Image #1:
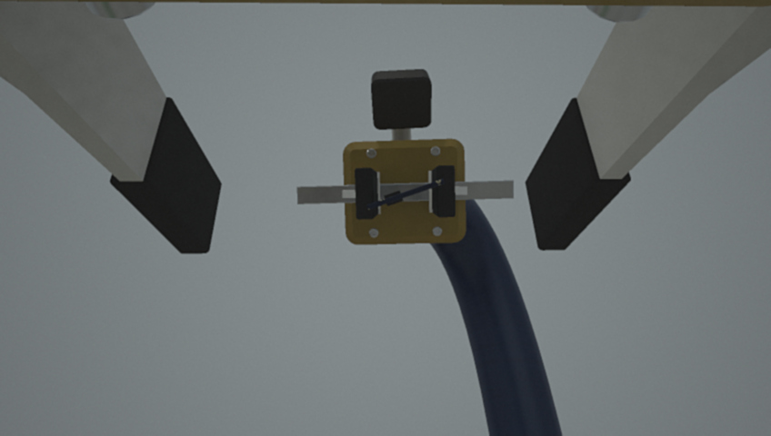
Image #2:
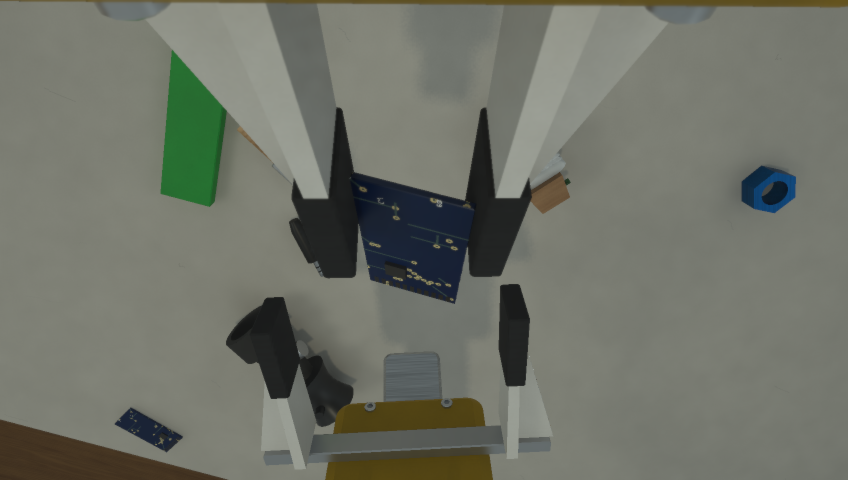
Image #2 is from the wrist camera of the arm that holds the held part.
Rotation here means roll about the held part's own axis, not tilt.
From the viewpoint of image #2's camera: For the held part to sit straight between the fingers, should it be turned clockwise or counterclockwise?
Counterclockwise
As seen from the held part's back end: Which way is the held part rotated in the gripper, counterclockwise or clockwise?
Clockwise
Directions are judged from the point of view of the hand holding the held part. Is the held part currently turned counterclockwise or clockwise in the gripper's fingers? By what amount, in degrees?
17 degrees clockwise
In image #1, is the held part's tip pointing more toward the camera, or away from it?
Toward
